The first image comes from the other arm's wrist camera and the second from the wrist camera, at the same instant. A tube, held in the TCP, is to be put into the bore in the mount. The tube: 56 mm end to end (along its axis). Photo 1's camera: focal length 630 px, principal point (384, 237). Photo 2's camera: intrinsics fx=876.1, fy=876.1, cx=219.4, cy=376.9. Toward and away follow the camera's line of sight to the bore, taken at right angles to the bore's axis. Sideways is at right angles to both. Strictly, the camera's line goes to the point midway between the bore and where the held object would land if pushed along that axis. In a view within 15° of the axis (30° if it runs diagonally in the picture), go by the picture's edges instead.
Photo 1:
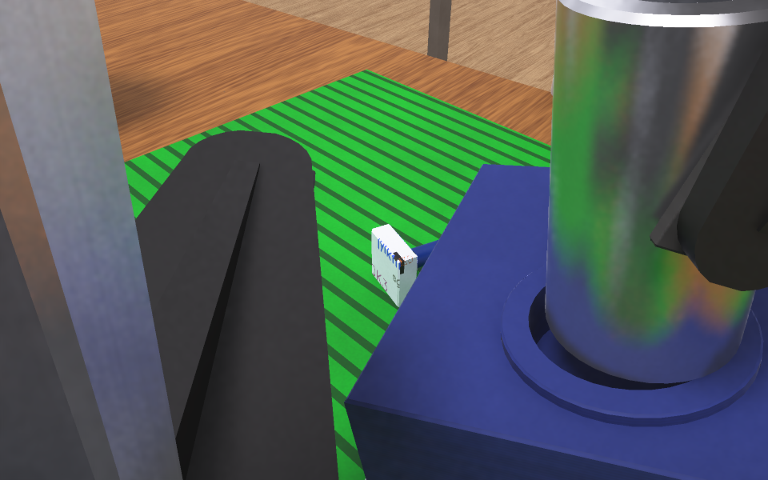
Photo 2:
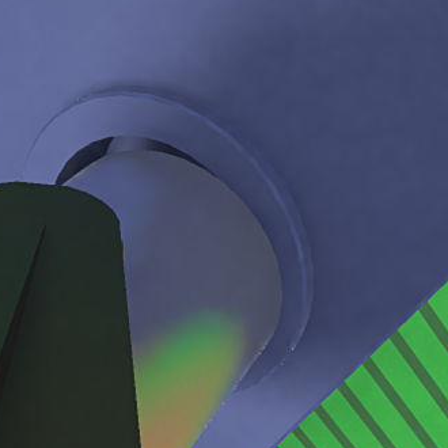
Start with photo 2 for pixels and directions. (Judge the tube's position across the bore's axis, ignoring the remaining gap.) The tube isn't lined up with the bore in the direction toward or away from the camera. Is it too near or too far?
Too near

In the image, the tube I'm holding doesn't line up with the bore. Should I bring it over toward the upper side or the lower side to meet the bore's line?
upper

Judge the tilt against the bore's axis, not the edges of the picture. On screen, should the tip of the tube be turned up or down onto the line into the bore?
down

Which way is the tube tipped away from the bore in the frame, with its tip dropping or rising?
rising
